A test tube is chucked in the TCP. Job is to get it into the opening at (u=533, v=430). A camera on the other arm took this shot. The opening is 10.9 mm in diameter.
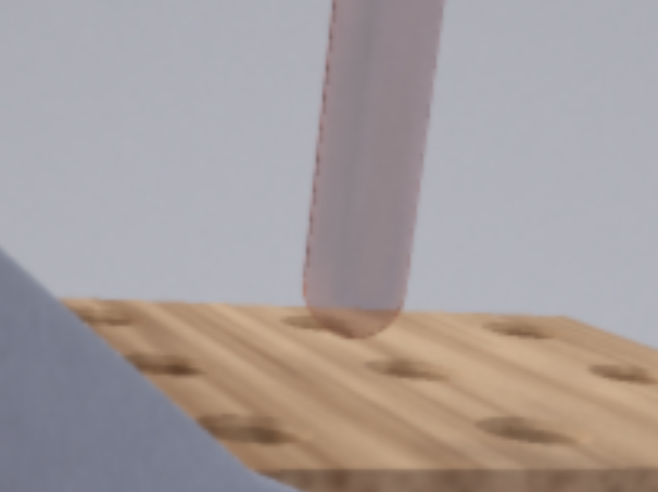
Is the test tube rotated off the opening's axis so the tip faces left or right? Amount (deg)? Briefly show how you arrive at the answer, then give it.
Tip at [348, 336]
20 mm back along its center line: [373, 130]
If it were straight, that would be at [367, 129]
The difference has a component of 6.5 px right
At about 10.36 px/mm, that's 6.5 / 10.36 = 0.6 mm
Its top leans asin(0.6 / 20) = 2° that way, so its tip points left
=> Left, 2°
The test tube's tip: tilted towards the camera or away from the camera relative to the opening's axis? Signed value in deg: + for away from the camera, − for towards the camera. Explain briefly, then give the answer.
If it were straight, the test tube would be seen about 81° from end-on
It's seen about 78° from end-on
Its top leans 81 - 78 = 3° towards the camera, so its tip points away from the camera
=> 3
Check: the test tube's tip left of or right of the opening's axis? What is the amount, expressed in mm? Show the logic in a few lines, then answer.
Tip at [348, 336], opening at [533, 430]
Gap along the axis ≈ 9.9 mm
Pushed straight in, it lands at [340, 432]
Its miss has a component of 192.3 px left
Scale that way ≈ 9.42 px/mm
Offset = 192.3 / 9.42 = 20.4 mm
=> Left, 20.4 mm
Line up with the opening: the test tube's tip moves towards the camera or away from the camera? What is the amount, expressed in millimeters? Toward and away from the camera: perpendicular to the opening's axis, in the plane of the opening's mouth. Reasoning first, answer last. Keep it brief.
Tip at [348, 336], opening at [533, 430]
Gap along the axis ≈ 9.9 mm
Pushed straight in, it lands at [340, 432]
Its miss has a component of 22.9 px towards the camera
Scale that way ≈ 1.99 px/mm
Offset = 22.9 / 1.99 = 11.5 mm
=> Away, 11.5 mm
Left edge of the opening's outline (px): [484, 425]
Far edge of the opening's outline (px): [532, 420]
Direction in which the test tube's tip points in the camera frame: [-0.13, 0.91, 0.38]
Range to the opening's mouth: 17.9 cm
